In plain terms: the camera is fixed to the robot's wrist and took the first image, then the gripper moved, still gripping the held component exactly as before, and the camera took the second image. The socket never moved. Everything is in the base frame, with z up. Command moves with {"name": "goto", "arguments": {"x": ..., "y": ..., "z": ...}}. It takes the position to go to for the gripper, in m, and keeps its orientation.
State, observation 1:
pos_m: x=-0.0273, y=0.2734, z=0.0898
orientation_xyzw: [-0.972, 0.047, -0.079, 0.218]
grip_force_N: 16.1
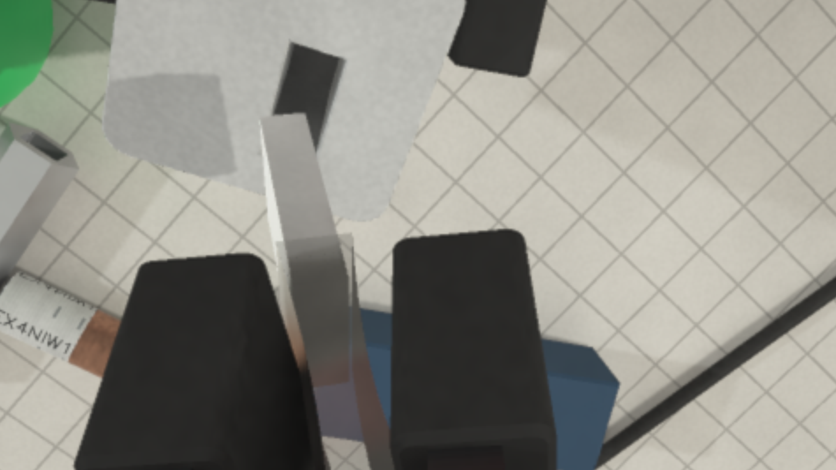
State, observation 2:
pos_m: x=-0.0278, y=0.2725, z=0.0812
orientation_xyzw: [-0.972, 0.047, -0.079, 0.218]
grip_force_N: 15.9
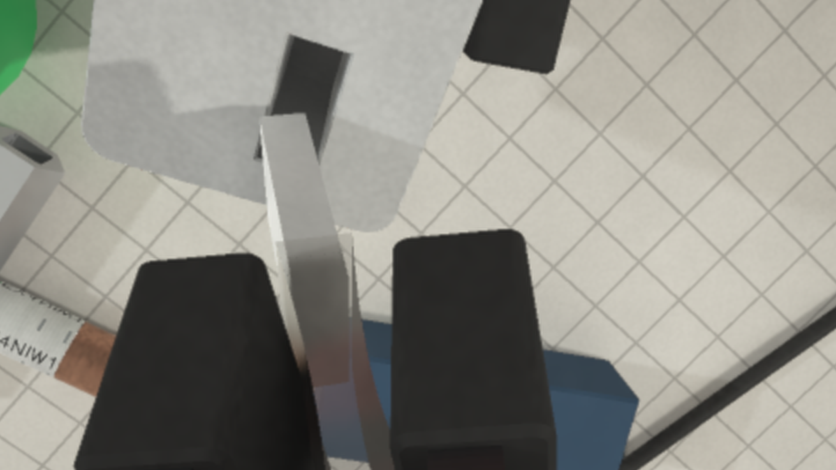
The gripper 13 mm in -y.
{"name": "goto", "arguments": {"x": -0.0278, "y": 0.2595, "z": 0.0812}}
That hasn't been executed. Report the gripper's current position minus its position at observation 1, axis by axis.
x=-0.0005, y=-0.0009, z=-0.0086
